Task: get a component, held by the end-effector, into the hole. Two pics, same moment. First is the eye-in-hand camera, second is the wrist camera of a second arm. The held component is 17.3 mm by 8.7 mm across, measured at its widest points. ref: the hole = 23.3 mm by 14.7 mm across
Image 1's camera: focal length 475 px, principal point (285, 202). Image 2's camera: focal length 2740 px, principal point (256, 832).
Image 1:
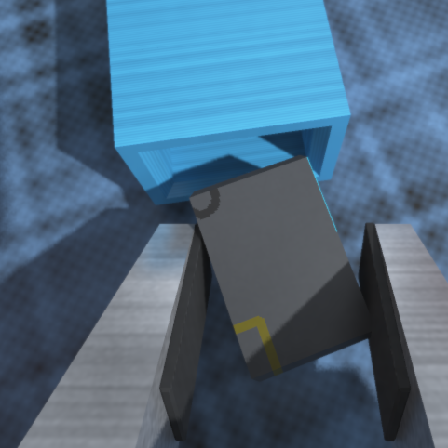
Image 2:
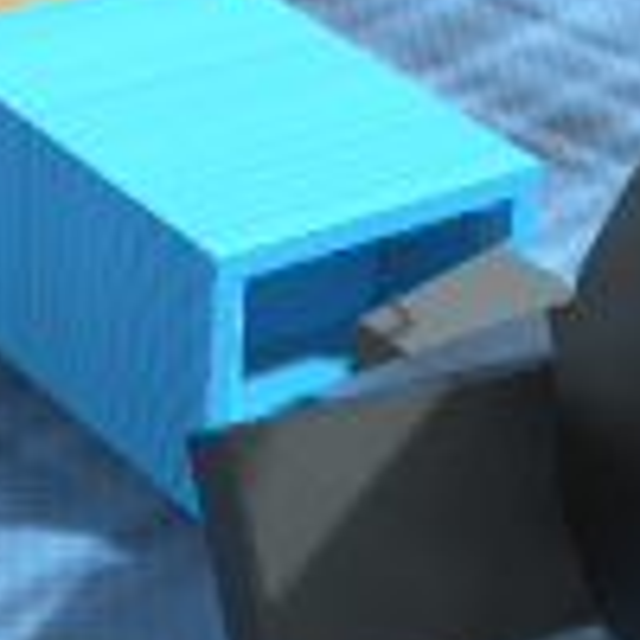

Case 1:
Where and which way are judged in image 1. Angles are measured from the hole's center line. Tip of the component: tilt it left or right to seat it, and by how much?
Right by 11°
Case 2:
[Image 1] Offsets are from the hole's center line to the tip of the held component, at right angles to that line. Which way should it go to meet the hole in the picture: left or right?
Left
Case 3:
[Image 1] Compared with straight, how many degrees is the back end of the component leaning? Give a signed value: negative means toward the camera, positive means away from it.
+8°
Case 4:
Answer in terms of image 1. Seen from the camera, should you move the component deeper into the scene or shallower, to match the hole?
Deeper
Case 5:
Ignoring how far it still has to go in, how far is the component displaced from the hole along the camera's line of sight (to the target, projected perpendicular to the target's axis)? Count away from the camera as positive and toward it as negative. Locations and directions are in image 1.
-4 mm
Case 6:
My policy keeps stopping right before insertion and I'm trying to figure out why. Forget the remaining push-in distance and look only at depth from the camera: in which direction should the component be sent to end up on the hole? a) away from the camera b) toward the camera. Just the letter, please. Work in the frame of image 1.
a
